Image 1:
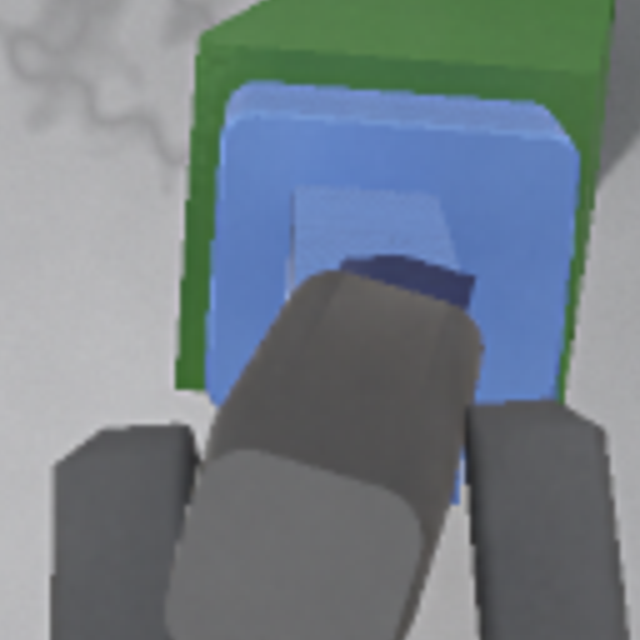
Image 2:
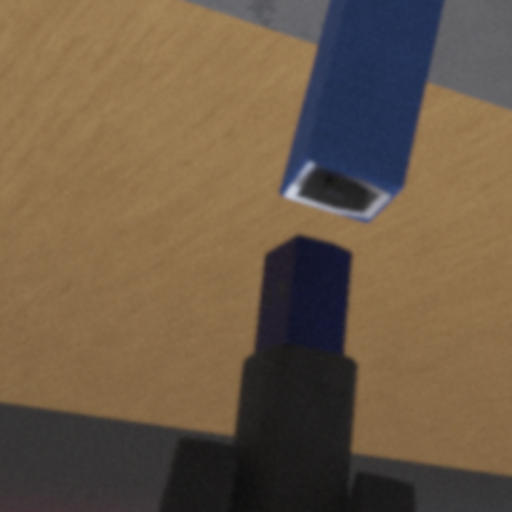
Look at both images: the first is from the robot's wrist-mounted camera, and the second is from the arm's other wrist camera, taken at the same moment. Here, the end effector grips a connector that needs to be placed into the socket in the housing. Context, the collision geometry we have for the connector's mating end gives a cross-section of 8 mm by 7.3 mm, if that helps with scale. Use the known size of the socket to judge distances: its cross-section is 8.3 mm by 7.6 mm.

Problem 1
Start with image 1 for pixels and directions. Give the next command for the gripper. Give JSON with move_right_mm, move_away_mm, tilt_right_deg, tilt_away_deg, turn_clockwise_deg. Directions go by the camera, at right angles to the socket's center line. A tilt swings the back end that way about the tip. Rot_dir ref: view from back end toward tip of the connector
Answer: {"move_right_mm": -1.6, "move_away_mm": 6.3, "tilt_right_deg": 8, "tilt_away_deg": 2, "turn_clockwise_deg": -11}

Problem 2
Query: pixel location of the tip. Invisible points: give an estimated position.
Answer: [393, 324]

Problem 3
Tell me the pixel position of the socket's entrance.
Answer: [377, 411]

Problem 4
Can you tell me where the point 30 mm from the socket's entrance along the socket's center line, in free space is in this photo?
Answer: [402, 609]

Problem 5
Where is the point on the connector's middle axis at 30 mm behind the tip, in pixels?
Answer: [324, 496]

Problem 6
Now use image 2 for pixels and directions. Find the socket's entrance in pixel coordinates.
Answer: [338, 193]

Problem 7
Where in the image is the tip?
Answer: [311, 249]

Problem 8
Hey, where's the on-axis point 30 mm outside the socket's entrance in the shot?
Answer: [270, 477]

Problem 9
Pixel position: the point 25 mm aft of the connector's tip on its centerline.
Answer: [288, 486]

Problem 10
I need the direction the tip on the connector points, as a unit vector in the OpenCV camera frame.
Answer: [0.06, -0.92, 0.38]

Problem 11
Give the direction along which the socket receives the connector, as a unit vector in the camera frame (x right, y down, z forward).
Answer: [0.19, -0.88, 0.43]

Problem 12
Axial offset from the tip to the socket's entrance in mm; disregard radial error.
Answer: 4.4 mm

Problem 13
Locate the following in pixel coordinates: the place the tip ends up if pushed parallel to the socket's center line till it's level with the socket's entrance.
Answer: [320, 212]

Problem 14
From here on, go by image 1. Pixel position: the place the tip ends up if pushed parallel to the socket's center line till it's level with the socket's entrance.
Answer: [390, 304]

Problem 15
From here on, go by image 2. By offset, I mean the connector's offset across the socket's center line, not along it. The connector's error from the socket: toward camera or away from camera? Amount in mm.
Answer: Away from camera, 6.3 mm.

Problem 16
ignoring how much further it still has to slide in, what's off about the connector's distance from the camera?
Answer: it's too far

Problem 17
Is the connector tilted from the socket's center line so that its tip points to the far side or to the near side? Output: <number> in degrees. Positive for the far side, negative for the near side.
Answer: -2

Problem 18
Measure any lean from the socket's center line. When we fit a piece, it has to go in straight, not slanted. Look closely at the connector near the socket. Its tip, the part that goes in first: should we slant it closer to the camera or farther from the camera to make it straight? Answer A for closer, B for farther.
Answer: B
